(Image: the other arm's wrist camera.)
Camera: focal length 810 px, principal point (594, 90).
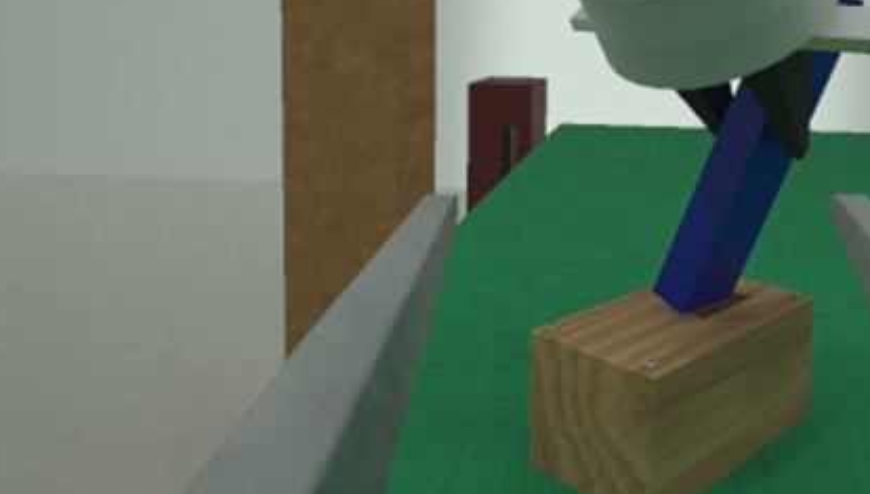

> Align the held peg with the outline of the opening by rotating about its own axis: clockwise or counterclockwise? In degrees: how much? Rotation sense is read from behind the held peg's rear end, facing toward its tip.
0 degrees
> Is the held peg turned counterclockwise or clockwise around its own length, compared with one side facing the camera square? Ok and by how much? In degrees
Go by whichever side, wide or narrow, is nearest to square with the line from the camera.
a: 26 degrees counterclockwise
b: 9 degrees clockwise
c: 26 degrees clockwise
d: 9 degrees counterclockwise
c
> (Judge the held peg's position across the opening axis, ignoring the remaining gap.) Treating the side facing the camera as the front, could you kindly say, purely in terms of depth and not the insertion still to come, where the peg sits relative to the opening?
In front of it
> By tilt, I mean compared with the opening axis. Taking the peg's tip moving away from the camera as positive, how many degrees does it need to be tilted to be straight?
-10°
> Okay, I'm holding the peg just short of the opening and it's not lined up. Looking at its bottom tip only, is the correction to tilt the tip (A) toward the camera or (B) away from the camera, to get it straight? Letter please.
A
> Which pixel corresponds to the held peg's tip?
(692, 294)
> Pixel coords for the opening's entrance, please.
(712, 302)
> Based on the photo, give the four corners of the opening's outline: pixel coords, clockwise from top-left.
(669, 308), (719, 287), (752, 296), (703, 318)
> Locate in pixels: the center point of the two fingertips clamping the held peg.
(765, 149)
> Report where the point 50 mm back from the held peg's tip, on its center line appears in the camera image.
(741, 180)
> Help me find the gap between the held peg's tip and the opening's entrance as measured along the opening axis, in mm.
5.7 mm
